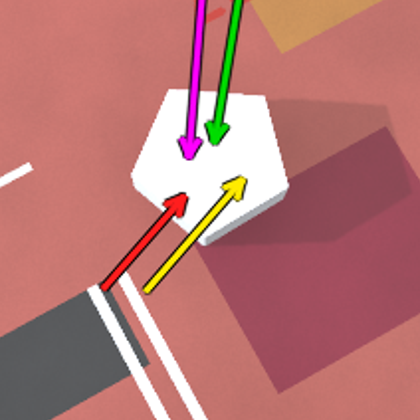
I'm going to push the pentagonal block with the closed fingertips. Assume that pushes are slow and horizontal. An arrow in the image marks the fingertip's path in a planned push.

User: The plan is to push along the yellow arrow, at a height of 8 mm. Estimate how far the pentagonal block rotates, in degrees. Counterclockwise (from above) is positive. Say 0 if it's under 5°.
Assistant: 46
